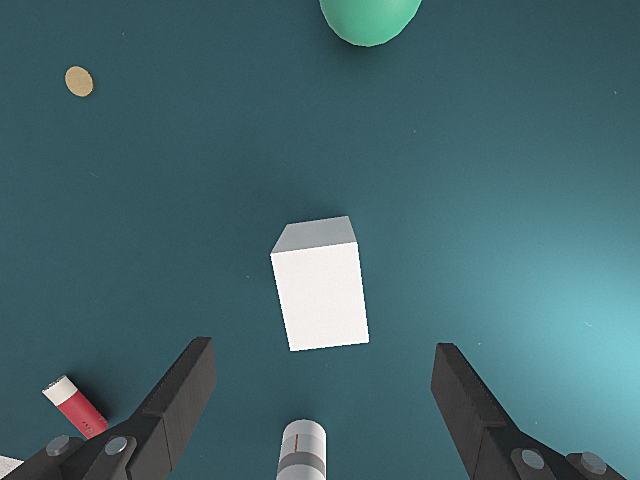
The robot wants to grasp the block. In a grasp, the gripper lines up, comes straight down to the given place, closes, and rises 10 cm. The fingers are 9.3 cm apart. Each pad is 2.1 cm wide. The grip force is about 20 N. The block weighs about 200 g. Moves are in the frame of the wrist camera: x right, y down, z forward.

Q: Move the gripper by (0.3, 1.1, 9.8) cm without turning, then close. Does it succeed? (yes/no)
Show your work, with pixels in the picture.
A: Open fingertips: (264, 321) and (386, 324)
Their height above the table: 3.0 cm
Way in: clear.
The fingers overlap it by 4.2 cm from their tips.
They meet a corner or a slope.
That's too steep for friction to hold.
Answer: no

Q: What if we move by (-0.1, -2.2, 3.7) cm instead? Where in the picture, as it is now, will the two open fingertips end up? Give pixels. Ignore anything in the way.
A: (235, 293) and (404, 297)

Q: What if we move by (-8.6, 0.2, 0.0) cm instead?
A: (15, 364) and (230, 370)

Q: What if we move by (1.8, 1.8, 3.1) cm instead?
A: (269, 370) and (445, 374)

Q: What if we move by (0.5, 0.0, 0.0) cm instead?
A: (225, 360) and (443, 366)

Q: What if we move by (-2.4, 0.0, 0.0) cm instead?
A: (160, 360) and (377, 366)

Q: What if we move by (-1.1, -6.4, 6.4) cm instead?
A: (232, 221) and (376, 223)

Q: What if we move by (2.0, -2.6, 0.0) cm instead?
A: (262, 298) and (480, 303)

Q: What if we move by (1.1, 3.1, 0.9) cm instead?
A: (245, 421) and (449, 427)
